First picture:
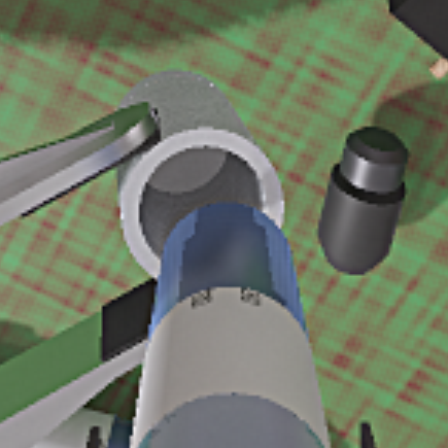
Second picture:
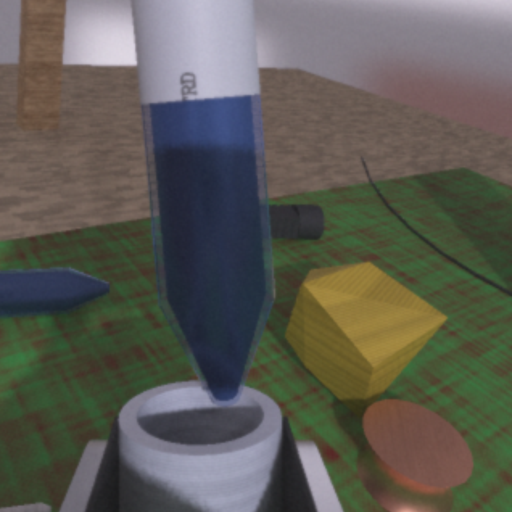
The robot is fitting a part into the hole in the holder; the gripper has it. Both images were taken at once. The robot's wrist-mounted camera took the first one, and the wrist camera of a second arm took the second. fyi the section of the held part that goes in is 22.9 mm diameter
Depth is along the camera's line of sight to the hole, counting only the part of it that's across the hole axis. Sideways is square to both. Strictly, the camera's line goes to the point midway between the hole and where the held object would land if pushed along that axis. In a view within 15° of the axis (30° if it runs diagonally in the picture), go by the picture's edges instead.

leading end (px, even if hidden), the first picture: (226,230)
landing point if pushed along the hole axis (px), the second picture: (225,407)
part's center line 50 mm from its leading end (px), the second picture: (204,148)
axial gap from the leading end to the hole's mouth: 1.8 mm

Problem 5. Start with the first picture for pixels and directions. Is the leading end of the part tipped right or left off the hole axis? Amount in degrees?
right, 7 degrees

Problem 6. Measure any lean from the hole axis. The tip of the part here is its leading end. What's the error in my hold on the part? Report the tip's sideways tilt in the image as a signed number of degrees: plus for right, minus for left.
7°
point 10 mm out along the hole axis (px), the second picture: (199,360)

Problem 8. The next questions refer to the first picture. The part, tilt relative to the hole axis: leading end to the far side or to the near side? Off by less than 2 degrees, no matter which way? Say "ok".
far side

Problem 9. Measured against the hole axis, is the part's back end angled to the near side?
yes
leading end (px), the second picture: (225,398)
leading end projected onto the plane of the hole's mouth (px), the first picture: (225,227)
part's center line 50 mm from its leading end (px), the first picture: (228,342)

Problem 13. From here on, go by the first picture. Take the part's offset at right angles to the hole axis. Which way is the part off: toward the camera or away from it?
Away from the camera, 4.7 mm.

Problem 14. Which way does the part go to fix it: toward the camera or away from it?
Toward the camera, 4.7 mm.
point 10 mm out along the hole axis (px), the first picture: (209,226)
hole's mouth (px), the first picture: (203,210)
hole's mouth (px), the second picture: (200,412)
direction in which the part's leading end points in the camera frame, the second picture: [0.08, 0.99, 0.07]

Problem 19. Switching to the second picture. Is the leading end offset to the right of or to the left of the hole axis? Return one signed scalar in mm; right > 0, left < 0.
+5.0

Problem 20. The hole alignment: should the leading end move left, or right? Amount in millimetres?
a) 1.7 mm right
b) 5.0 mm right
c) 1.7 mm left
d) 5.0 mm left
d
